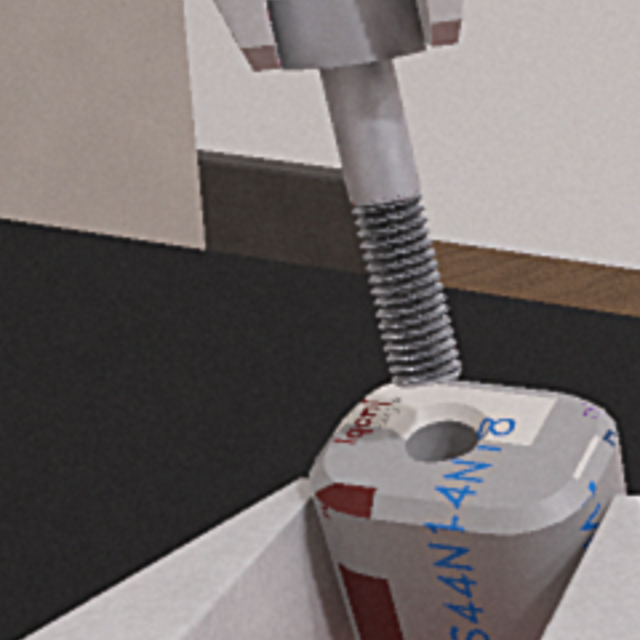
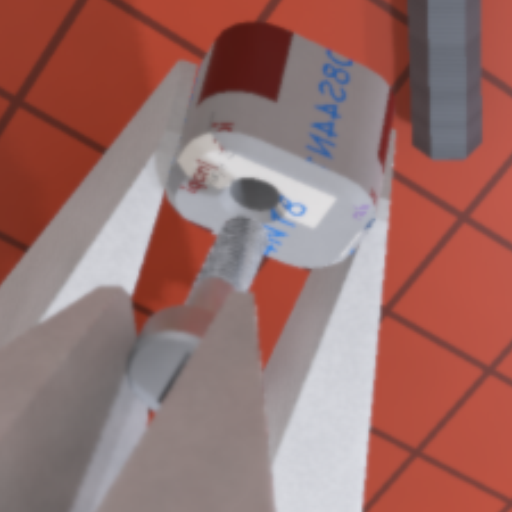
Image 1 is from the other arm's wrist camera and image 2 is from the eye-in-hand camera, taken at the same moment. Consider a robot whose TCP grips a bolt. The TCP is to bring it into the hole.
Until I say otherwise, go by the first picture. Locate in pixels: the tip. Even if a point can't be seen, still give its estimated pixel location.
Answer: [427, 378]
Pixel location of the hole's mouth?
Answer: [439, 431]
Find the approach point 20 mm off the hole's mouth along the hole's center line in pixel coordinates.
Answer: [383, 187]
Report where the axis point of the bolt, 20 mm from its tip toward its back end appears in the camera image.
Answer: [362, 90]
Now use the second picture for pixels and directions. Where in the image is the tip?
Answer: [245, 235]
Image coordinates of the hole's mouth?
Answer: [253, 200]
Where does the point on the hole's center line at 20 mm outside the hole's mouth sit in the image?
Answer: [216, 354]
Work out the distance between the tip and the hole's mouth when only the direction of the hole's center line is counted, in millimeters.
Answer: 4.7 mm
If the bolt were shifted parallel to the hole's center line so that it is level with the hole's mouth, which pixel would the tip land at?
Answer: [253, 200]
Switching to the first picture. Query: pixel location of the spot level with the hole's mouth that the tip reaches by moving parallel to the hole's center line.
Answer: [439, 431]
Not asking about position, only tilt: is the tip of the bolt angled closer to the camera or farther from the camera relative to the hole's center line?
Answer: closer
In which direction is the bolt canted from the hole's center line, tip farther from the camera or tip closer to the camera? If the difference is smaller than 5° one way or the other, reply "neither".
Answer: closer
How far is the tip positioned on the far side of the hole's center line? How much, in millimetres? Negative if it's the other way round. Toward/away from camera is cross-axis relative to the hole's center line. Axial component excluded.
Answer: 0.0
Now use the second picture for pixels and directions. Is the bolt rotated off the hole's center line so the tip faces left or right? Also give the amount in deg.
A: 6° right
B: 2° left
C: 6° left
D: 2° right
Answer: A
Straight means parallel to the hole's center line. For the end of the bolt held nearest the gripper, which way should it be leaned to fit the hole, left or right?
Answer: right
